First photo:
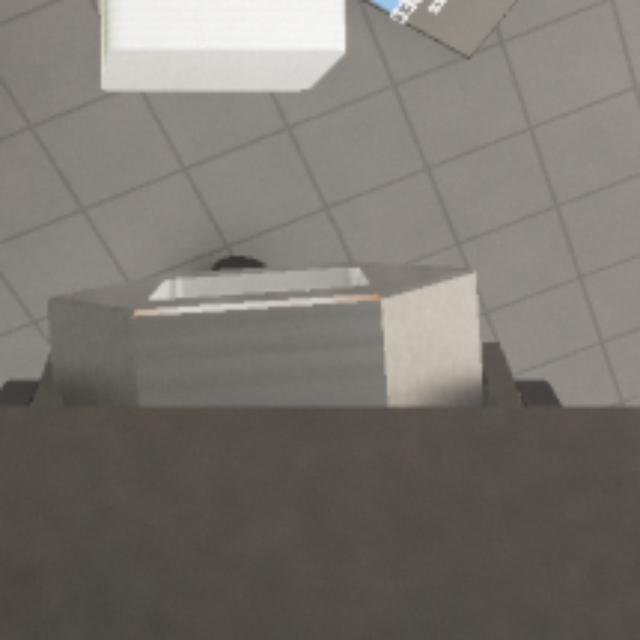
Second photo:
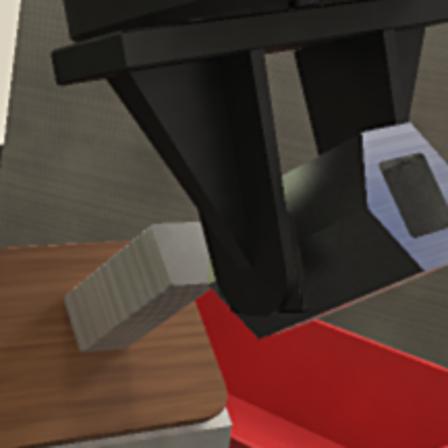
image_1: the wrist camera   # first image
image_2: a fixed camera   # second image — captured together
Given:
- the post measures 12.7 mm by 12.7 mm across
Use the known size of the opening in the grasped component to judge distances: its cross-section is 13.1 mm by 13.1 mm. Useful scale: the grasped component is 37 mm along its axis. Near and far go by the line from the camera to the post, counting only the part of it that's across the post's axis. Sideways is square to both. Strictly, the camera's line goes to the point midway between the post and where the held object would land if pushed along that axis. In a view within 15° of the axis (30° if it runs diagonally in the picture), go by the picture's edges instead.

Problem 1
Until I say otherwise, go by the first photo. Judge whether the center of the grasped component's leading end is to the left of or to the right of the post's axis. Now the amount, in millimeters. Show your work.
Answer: Leading end at x=260, y=282, post at x=216, y=71
Gap along the axis ≈ 11.7 mm
Pushed straight on, it lands at x=255, y=98
Its miss has a component of 38.4 px right
Scale that way ≈ 16.55 px/mm
Offset = 38.4 / 16.55 = 2.3 mm
So: Right, 2.3 mm
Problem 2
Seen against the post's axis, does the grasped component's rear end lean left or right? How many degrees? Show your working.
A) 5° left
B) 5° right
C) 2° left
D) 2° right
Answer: Leading end at x=260, y=282
10 mm back along its center line: x=271, y=439
If it were straight, that would be at x=264, y=442
The difference has a component of 6.9 px right
At about 15.91 px/mm, that's 6.9 / 15.91 = 0.4 mm
Its rear end leans asin(0.4 / 10) = 2° that way, so its leading end points left
So: D
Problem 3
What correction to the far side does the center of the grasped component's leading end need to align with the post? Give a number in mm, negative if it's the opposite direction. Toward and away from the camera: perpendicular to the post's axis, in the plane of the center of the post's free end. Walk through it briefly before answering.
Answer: The first photo: leading end at x=260, y=282, post at x=216, y=71
The second photo: leading end at x=256, y=270, post at x=186, y=252
Let g be the gap along the axis, d the offset away from the first photo's camera, and s the offset to the right in the first photo
s ≈ 2.3 mm
In the first photo it looks 13.3 mm out along the axis: 0.98 g + 0.18 d = 13.3
In the second photo it looks 10.0 mm across the axis (down is positive): 0.95 d + 0.3 s = 10.0
Solving: g = 11.8 mm, d = 9.8 mm
So: -9.8
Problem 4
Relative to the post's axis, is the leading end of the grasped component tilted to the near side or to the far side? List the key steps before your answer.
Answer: Leading end at x=260, y=282
10 mm back along its center line: x=271, y=439
If it were straight, that would be at x=264, y=442
The difference has a component of 1.7 px to the far side
At about 1.44 px/mm, that's 1.7 / 1.44 = 1.2 mm
Its rear end leans asin(1.2 / 10) = 7° that way, so its leading end points to the near side
So: Near side
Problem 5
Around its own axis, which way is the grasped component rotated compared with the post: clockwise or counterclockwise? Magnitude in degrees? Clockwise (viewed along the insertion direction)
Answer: Counterclockwise, 10°
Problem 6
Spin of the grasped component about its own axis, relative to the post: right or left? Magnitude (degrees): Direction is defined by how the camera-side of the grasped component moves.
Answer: Left, 10°
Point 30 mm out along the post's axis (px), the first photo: x=229, y=613
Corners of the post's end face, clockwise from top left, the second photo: x=149, y=224, x=200, y=221, x=223, y=281, x=171, y=285
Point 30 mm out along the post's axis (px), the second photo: x=286, y=176
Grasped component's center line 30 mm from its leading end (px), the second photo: x=382, y=211
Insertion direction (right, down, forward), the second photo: [-0.48, 0.51, 0.71]
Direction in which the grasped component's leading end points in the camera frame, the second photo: [-0.55, 0.41, 0.73]
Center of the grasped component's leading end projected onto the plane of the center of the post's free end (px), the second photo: x=217, y=297
